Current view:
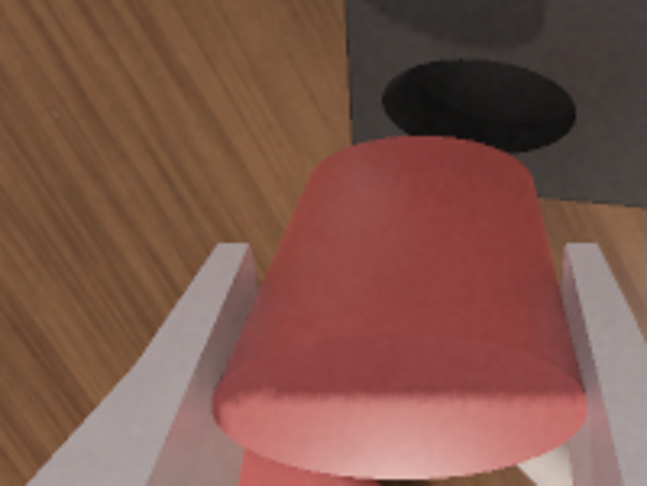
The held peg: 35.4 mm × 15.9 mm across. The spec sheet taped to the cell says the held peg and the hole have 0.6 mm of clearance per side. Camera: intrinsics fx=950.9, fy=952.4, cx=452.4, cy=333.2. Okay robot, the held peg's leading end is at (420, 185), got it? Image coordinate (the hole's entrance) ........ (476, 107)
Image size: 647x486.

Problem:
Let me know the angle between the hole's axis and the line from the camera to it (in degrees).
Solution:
21.0
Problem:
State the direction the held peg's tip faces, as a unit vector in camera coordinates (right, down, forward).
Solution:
[0.00, -0.45, 0.89]
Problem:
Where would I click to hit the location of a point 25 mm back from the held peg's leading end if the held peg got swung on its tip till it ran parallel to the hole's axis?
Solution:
(360, 242)
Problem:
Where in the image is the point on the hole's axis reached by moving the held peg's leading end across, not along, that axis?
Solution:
(422, 154)
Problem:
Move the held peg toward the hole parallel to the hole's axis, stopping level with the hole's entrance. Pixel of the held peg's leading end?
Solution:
(474, 135)
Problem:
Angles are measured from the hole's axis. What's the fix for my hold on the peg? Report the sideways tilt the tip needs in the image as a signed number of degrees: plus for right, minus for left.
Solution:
17.3°
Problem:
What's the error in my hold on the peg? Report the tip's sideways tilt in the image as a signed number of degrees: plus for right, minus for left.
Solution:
-17.3°
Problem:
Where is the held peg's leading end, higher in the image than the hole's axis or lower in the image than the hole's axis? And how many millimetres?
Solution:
5 mm lower
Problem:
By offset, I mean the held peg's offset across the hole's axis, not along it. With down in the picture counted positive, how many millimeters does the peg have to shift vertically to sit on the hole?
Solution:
-5 mm
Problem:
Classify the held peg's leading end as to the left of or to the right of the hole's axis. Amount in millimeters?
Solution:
0 mm
